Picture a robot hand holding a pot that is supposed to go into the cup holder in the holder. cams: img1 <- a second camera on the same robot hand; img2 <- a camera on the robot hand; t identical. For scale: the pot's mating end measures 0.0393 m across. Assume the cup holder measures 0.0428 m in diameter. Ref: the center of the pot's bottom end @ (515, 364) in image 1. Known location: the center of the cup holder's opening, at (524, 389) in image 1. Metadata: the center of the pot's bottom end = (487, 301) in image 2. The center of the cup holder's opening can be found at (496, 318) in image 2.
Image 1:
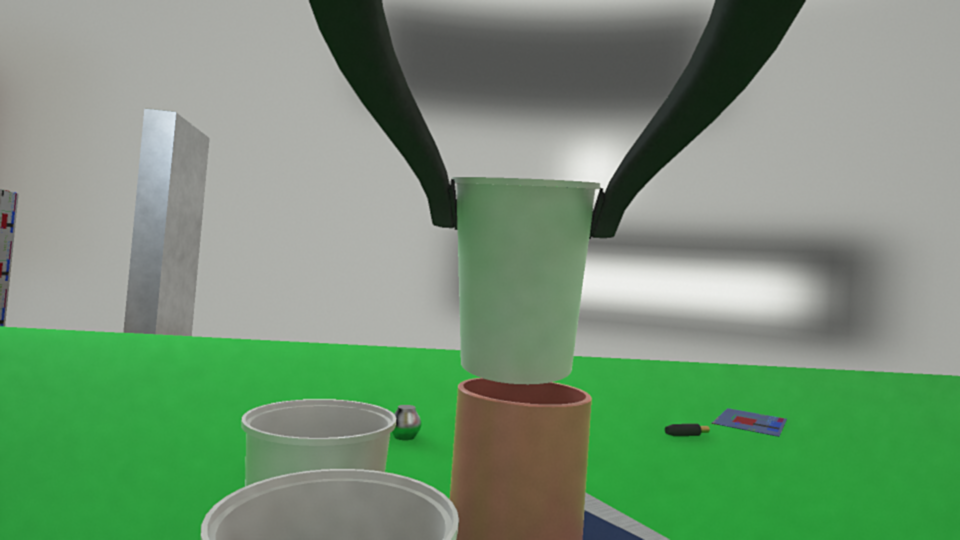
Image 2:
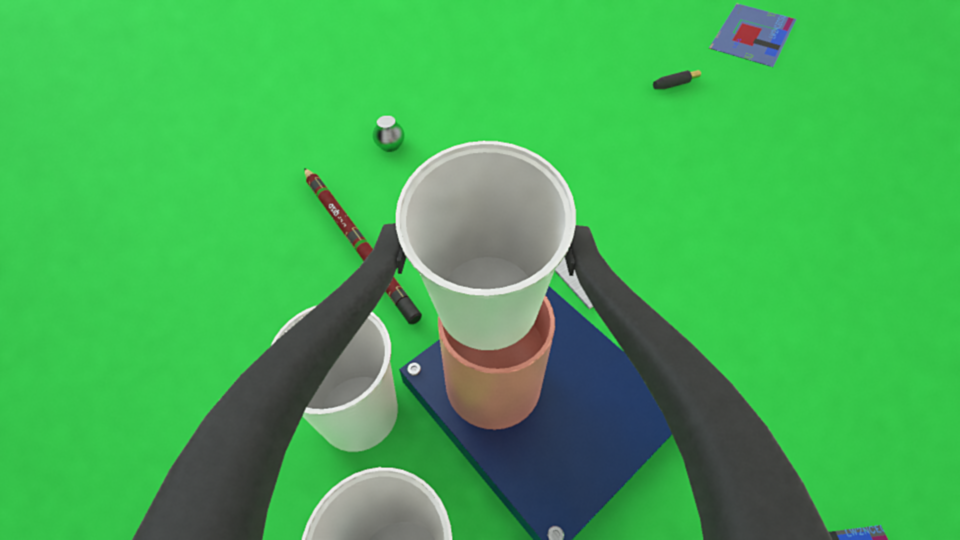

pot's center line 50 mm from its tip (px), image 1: (523, 223)
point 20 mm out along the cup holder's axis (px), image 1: (528, 332)
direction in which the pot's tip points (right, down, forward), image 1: [-0.04, 0.99, 0.14]
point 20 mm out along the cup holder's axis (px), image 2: (497, 291)
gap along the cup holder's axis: 8.1 mm
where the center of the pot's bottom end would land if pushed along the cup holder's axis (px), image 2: (487, 311)
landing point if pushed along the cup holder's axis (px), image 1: (514, 387)

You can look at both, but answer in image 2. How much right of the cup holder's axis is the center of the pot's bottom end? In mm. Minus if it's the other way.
-3.5

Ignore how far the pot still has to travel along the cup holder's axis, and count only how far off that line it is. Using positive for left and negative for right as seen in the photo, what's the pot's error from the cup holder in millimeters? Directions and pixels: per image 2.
+3.5 mm

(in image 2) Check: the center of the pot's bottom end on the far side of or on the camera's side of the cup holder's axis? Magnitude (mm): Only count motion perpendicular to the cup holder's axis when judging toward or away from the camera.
far side, 3.1 mm

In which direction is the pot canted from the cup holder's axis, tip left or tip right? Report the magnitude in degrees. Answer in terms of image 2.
right, 1 degree

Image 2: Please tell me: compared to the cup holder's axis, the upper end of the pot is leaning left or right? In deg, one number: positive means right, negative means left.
-1

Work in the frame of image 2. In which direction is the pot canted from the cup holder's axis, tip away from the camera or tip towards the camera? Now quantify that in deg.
away, 10 degrees

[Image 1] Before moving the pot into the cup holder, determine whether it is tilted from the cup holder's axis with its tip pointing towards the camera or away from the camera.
away

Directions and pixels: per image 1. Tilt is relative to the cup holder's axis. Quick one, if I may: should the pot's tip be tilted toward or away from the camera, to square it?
Toward
